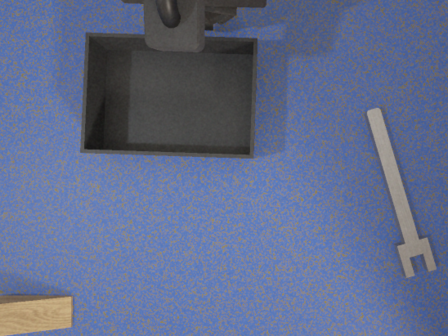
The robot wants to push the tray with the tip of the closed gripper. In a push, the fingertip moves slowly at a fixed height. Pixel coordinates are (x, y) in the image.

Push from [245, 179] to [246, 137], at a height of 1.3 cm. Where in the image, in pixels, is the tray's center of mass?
[176, 100]

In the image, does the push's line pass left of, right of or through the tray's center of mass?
Right of it

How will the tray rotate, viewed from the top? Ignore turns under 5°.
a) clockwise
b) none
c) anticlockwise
c
